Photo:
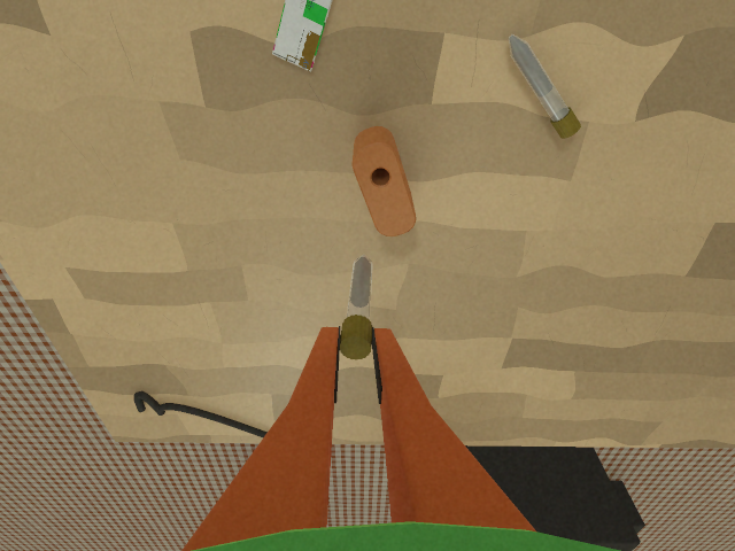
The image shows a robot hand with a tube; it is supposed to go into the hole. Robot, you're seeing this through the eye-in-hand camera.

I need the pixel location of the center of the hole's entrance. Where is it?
[380, 177]
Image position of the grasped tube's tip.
[363, 256]
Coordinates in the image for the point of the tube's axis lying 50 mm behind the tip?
[357, 325]
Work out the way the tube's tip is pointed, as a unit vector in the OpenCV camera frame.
[0.04, -0.56, 0.83]
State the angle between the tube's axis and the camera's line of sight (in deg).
31.1°
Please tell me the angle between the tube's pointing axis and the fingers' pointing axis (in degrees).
18.2°
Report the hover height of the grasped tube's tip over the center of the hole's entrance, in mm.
39.6 mm
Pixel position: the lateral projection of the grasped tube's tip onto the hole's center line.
[383, 211]
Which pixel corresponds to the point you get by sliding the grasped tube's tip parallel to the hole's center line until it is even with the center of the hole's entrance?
[364, 218]
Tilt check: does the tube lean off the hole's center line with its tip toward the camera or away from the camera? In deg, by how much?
Away, 2.0°
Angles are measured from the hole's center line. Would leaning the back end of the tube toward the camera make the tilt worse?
Yes
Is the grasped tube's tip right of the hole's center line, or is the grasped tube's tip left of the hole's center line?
Left
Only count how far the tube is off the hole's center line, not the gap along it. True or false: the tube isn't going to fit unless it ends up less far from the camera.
True
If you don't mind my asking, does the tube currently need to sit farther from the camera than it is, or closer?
closer
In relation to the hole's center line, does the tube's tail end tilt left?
Yes
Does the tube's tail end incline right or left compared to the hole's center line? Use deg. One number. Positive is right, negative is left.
-2.2
